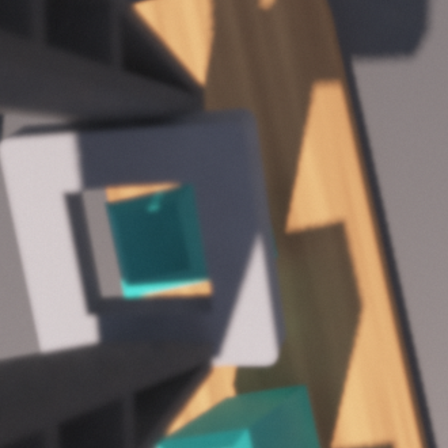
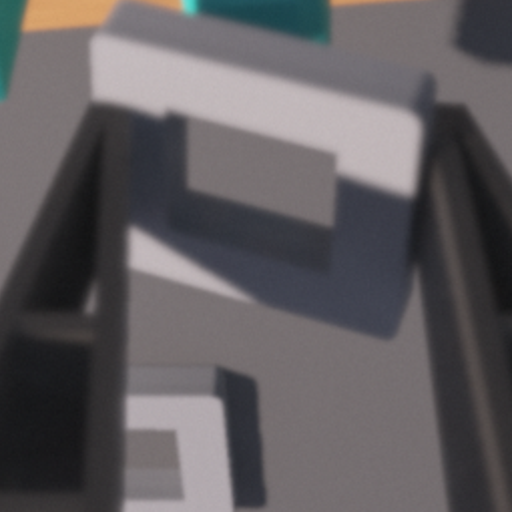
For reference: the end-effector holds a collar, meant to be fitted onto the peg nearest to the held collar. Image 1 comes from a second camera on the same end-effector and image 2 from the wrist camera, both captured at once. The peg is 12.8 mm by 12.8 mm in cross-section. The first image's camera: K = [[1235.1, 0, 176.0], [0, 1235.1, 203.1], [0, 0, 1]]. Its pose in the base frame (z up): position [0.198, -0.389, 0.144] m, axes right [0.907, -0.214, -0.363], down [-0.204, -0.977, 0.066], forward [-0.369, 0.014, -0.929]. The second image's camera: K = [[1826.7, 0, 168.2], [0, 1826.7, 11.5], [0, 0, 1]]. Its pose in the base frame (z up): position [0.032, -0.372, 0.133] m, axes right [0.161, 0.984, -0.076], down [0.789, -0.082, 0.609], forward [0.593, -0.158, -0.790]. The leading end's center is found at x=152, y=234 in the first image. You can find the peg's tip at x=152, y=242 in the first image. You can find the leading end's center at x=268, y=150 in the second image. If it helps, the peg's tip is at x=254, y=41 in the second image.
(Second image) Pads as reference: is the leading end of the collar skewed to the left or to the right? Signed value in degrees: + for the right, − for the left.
21
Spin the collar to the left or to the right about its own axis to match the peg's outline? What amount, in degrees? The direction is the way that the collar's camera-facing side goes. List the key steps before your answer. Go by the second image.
Across its leading end, its midline runs from x=120, y=111 to x=425, y=191
Matched to the peg, that would run from x=122, y=129 to x=425, y=172
So it's rolled about 9° to the right
Answer: Left, 9 deg
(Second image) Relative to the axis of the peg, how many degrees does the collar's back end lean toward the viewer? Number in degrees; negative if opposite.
-4
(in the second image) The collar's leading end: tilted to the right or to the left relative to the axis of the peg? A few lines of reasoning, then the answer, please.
Leading end at x=268, y=150
10 mm back along its center line: x=231, y=227
If it were straight, that would be at x=265, y=228
The difference has a component of 33.4 px to the left
At about 11.61 px/mm, that's 33.4 / 11.61 = 2.9 mm
Its back end leans asin(2.9 / 10) = 17° that way, so its leading end points to the right
Answer: Right
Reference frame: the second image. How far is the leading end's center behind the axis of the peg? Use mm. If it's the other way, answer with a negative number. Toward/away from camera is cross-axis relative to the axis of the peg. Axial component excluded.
4.3
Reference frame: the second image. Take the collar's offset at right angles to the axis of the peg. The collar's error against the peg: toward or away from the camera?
Away
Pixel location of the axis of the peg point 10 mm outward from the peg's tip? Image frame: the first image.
x=121, y=250
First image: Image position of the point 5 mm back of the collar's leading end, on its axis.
x=139, y=250
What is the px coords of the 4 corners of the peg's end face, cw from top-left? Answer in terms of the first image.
x=114, y=215, x=176, y=201, x=191, y=269, x=129, y=282
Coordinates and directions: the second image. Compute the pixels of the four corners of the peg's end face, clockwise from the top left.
x=201, y=8, x=295, y=0, x=306, y=74, x=215, y=81
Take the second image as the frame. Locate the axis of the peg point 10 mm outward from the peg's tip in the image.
x=250, y=111
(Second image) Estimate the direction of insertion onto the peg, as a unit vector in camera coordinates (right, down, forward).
[0.08, -0.61, 0.79]
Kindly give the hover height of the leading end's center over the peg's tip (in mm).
10.2 mm
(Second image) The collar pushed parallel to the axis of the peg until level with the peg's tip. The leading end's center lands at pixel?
x=272, y=78
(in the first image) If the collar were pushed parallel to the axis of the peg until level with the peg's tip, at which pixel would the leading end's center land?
x=183, y=226
